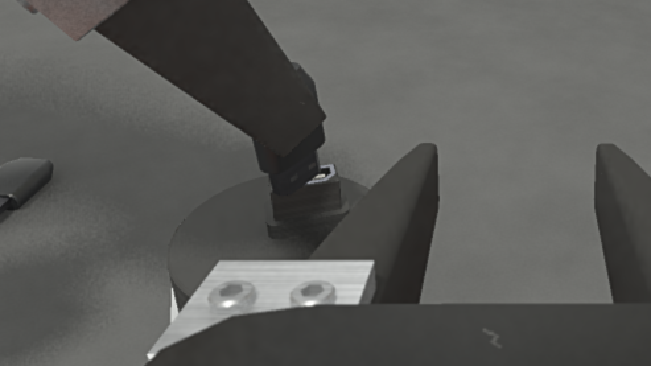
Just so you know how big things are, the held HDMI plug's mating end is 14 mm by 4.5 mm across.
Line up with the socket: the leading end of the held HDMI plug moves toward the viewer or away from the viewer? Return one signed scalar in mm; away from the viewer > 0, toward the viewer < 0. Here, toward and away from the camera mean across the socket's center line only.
6.2
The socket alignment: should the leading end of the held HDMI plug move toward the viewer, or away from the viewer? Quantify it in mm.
away, 6.2 mm
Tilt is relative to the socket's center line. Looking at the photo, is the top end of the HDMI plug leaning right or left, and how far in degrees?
Left, 5°
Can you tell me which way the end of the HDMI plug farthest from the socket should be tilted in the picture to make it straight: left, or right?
Right
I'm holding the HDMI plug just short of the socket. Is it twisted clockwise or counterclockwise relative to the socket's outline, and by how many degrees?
Counterclockwise, 36 degrees.
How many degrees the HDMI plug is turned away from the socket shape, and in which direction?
36° counterclockwise
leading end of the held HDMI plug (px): (300, 181)
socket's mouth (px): (303, 176)
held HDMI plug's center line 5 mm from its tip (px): (296, 166)
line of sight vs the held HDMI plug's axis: 53°
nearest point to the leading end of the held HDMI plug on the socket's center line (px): (302, 168)
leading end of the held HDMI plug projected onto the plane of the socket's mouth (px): (300, 190)
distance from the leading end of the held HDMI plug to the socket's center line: 6.3 mm
